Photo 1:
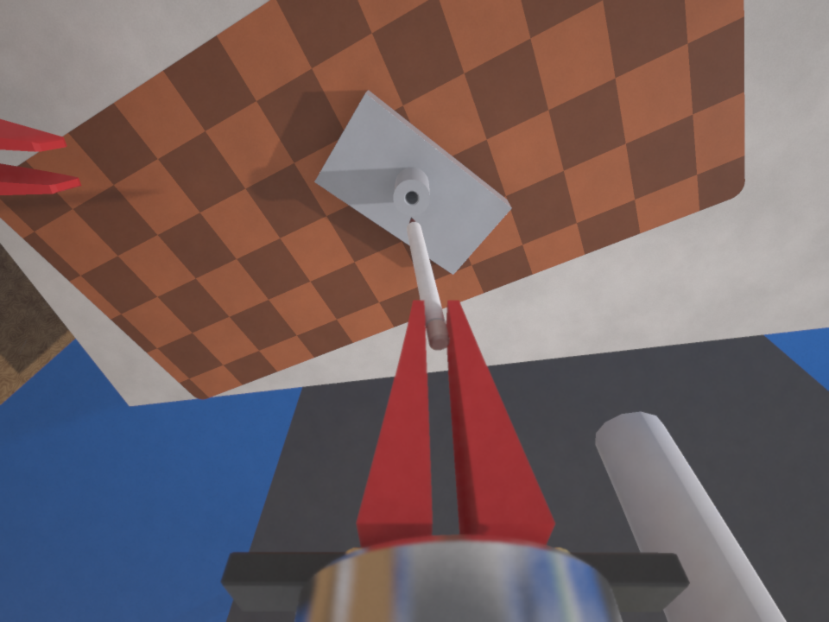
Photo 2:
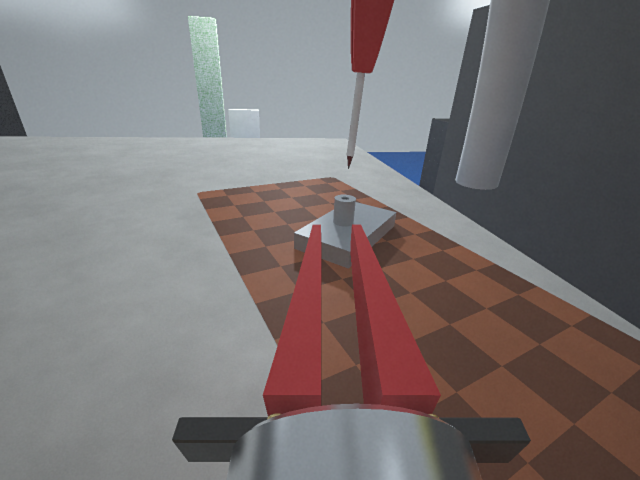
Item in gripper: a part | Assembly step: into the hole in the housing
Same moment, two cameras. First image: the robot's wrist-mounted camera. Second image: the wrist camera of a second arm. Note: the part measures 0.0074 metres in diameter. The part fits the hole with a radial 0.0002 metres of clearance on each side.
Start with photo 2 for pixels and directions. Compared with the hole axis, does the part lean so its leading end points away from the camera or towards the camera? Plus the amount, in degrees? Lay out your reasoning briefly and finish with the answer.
If it were straight, the part would be seen about 75° from end-on
It's seen about 82° from end-on
Its back end leans 82 - 75 = 7° away from the camera, so its leading end points towards the camera
Answer: 7° towards

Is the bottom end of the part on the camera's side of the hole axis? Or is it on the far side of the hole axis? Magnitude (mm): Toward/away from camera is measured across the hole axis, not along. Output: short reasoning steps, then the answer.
Photo 2: leading end at [348, 169], hole at [345, 198]
Photo 1: leading end at [411, 217], hole at [411, 198]
Let g be the gap along the axis, d the offset away from photo 2's camera, and s the offset to the right in photo 2
s ≈ 0.7 mm
In photo 2 it looks 28.5 mm out along the axis: 0.94 g + 0.34 d = 28.5
In photo 1 it looks 0.2 mm across the axis (right is positive): 0.99 d - 0.12 s = 0.2
Solving: g = 30.2 mm, d = 0.3 mm
Answer: 0.3 mm to the far side

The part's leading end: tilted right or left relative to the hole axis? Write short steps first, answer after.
Leading end at [348, 169]
50 mm back along its center line: [355, 114]
If it were straight, that would be at [352, 114]
The difference has a component of 2.6 px right
At about 1.09 px/mm, that's 2.6 / 1.09 = 2.4 mm
Its back end leans asin(2.4 / 50) = 3° that way, so its leading end points left
Answer: Left

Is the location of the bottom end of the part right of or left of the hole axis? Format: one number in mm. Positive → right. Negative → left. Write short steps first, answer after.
Leading end at [348, 169], hole at [345, 198]
Gap along the axis ≈ 30.1 mm
Pushed straight in, it lands at [345, 198]
Its miss has a component of 0.7 px right
Scale that way ≈ 0.97 px/mm
Offset = 0.7 / 0.97 = 0.7 mm
Answer: 0.7
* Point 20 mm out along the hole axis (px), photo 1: [411, 209]
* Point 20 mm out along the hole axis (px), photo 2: [346, 179]
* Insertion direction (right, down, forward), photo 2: [-0.04, 0.89, 0.46]
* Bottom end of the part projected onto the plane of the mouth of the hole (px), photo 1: [411, 199]
